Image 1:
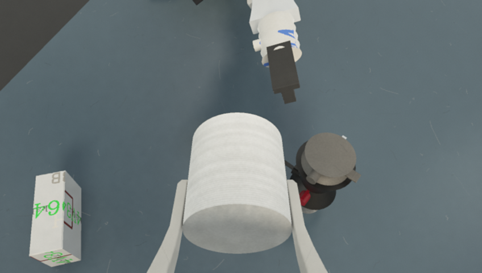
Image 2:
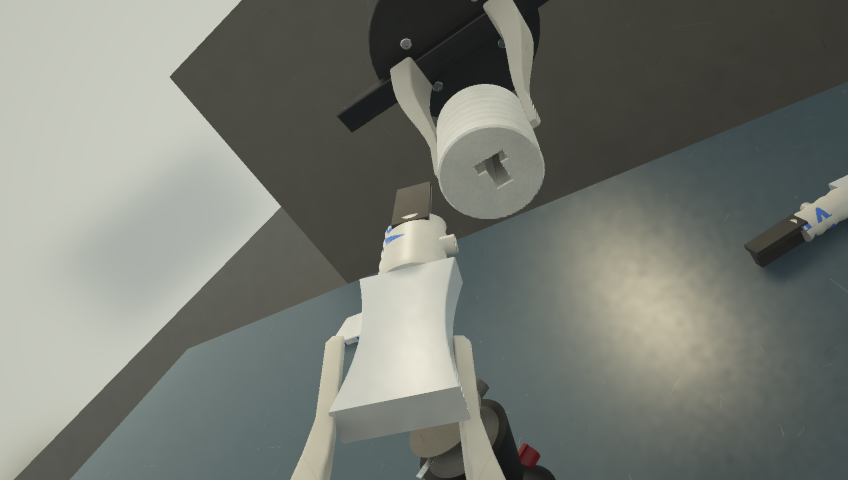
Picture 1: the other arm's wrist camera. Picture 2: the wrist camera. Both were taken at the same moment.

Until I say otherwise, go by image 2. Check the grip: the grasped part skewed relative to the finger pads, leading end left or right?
Right

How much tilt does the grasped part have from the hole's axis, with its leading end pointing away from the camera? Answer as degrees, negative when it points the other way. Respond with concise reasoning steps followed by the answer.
If it were straight, the grasped part would be seen about 30° from end-on
It's seen about 24° from end-on
Its tail end leans 30 - 24 = 6° towards the camera, so its leading end points away from the camera
Final answer: 6

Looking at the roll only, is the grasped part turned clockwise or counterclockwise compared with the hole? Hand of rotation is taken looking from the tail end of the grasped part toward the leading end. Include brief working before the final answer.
Across its leading end, its midline runs from (403, 203) to (433, 195)
Matched to the hole, that would run from (405, 208) to (431, 191)
So it's rolled about 18° clockwise
Final answer: Clockwise

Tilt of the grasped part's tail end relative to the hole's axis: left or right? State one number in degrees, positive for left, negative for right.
1

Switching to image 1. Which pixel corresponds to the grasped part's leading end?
(288, 94)

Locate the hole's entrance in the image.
(231, 143)

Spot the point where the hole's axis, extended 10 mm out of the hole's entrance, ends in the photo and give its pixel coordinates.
(232, 122)

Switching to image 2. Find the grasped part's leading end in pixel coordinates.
(418, 199)

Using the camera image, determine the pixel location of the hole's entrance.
(496, 171)

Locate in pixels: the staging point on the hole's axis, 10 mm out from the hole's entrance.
(500, 188)

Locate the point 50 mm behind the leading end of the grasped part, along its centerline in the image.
(409, 298)

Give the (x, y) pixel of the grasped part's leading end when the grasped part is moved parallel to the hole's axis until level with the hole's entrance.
(418, 177)

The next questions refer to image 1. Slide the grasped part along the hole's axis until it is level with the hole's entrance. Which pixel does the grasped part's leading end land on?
(292, 120)
